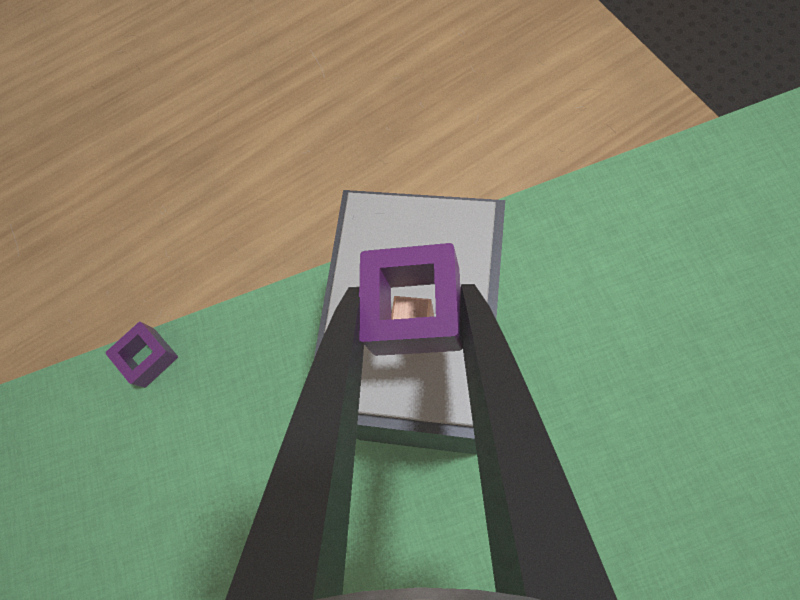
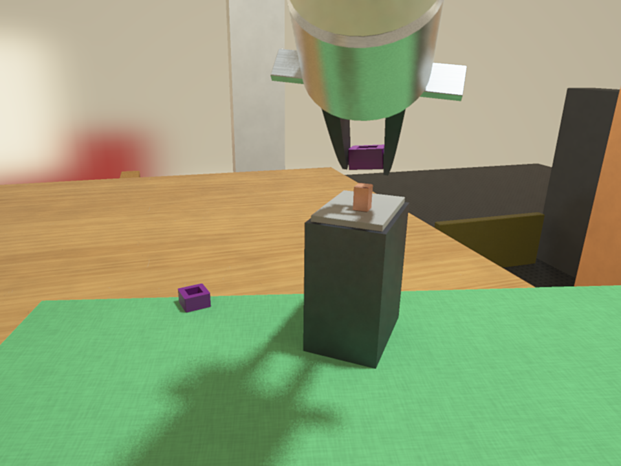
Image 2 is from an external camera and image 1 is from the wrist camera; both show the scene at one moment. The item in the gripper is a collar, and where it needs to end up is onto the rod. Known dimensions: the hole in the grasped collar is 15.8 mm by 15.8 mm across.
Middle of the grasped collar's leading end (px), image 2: (368, 167)
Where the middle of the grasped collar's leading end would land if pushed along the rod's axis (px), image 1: (420, 323)

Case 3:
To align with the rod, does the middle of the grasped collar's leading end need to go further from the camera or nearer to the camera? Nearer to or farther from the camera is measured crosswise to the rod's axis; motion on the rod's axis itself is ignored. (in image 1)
Further

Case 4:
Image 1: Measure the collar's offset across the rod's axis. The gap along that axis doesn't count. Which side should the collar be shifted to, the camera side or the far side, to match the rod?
The far side, 3.9 mm.
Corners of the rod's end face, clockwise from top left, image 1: (395, 297), (428, 300), (424, 332), (391, 329)
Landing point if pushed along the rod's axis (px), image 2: (366, 186)
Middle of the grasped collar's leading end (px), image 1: (416, 309)
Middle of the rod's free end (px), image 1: (410, 314)

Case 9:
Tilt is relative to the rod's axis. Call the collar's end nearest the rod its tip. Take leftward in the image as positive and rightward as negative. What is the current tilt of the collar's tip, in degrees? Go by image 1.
-4.2°

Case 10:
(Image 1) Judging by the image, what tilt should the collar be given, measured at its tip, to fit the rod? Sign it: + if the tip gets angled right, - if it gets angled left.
-4.2°

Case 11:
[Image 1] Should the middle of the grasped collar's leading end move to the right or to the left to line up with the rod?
Left

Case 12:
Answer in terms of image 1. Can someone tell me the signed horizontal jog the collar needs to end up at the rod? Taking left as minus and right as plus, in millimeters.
-2.4 mm
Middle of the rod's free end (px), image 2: (363, 185)
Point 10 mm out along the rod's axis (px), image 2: (364, 173)
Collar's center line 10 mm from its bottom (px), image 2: (367, 154)

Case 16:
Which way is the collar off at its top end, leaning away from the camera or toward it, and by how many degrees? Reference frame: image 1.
Away from the camera, 3.5°

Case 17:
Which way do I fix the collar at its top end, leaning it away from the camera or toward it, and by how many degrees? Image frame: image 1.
Toward the camera, 3.5°

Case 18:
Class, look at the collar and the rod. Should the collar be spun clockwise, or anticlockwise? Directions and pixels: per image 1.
clockwise

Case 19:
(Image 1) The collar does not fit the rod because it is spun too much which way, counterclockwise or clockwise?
counterclockwise

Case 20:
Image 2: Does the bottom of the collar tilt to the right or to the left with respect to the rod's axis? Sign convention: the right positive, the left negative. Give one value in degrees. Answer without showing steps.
4.6

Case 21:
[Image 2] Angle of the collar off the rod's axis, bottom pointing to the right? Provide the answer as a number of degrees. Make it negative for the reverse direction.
4.6

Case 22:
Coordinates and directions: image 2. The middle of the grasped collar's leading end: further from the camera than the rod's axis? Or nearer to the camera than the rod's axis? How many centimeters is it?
0.35 cm nearer

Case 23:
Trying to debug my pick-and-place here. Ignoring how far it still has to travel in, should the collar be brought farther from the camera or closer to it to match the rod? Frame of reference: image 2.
Farther
